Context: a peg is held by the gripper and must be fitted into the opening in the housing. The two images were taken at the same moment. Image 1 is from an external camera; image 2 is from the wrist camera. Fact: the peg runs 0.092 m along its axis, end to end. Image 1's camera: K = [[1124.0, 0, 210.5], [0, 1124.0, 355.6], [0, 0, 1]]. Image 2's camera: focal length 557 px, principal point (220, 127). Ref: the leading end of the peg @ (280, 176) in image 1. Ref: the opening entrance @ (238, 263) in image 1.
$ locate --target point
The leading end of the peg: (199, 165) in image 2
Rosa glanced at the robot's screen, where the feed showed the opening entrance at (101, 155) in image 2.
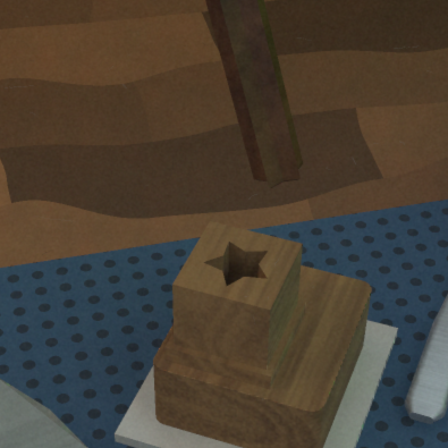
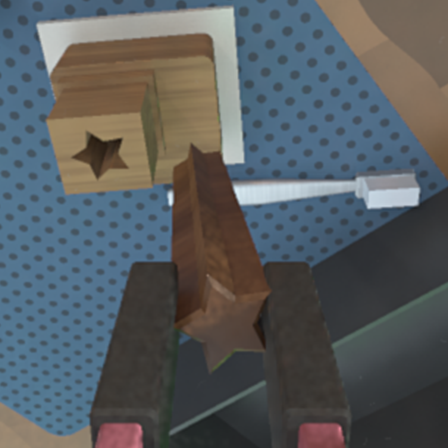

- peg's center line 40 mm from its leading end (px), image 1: (246, 43)
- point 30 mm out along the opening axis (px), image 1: (241, 174)
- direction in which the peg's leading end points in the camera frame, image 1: [0.26, 0.80, 0.55]
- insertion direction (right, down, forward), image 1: [-0.01, 0.69, 0.72]
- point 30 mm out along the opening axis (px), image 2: (81, 214)
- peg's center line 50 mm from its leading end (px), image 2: (208, 222)
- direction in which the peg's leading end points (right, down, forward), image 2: [-0.08, -0.17, 0.98]
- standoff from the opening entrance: 8 mm
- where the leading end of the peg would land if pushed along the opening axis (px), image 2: (199, 151)
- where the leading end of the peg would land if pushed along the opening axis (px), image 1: (279, 199)
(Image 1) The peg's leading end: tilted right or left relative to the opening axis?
right
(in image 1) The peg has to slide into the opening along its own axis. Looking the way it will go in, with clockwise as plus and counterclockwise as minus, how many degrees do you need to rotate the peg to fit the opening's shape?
-5°
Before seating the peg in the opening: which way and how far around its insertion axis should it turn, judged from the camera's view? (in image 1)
counterclockwise 5°
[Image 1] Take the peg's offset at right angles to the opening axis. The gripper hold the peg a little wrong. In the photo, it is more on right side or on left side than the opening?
Right side
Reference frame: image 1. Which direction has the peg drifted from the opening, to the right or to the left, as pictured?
It has drifted to the right.
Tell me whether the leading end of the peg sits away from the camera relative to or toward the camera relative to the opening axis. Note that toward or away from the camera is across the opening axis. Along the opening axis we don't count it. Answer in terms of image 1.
away
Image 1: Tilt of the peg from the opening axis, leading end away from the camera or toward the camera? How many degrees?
toward, 11°
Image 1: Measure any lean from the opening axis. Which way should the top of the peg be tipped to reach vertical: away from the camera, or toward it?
toward
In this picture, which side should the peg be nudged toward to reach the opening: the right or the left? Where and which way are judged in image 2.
It should be nudged toward the left.
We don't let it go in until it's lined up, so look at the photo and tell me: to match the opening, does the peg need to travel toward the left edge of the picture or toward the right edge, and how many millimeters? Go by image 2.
Toward the left edge, 30 mm
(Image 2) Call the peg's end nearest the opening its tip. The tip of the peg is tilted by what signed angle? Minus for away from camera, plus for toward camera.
-19°
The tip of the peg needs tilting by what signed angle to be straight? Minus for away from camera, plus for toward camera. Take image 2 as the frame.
+19°
